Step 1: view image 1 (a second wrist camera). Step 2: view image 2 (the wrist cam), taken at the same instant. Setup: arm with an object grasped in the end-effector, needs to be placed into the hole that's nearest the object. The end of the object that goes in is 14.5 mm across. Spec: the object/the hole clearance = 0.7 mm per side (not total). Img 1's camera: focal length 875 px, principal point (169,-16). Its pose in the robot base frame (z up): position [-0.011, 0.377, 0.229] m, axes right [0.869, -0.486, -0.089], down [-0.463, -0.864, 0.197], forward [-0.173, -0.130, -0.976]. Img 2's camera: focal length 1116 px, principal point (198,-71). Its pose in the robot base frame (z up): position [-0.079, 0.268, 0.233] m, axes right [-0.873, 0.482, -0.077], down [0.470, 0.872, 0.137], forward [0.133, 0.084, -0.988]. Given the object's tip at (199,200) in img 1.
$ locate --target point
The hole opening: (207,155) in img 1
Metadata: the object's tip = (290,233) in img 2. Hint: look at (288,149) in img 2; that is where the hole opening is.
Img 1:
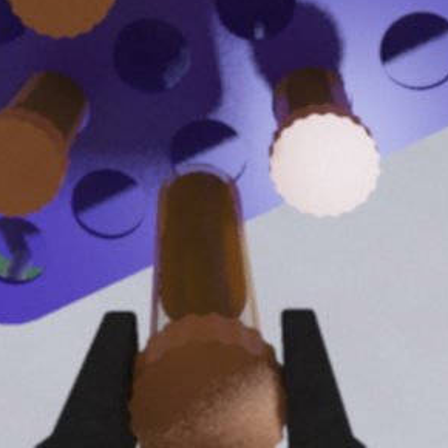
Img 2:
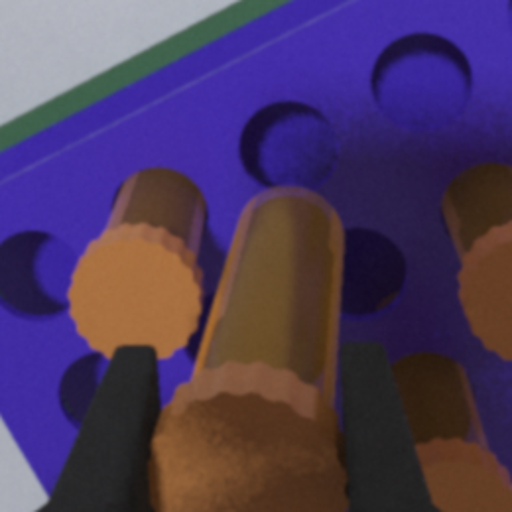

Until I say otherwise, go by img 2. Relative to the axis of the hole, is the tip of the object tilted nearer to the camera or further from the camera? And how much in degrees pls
0°
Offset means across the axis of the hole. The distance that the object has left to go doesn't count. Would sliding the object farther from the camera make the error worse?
Yes
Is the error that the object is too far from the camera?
Yes
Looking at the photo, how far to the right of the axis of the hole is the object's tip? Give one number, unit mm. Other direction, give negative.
+0.2
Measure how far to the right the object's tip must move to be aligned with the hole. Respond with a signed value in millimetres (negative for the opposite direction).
-0.2
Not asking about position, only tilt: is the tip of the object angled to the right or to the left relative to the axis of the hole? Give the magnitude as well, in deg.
Right, 4°
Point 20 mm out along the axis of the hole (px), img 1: (202,198)
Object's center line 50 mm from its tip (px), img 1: (207,384)
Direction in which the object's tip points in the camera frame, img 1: [0.01, -0.19, 0.98]
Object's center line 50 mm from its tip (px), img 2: (251,454)
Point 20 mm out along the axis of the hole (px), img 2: (288,195)
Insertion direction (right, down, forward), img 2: [0.08, -0.14, 0.99]
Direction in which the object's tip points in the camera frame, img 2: [0.15, -0.14, 0.98]
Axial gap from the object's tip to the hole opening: 26.7 mm
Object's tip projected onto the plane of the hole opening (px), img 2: (289,166)
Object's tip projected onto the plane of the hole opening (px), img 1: (206,142)
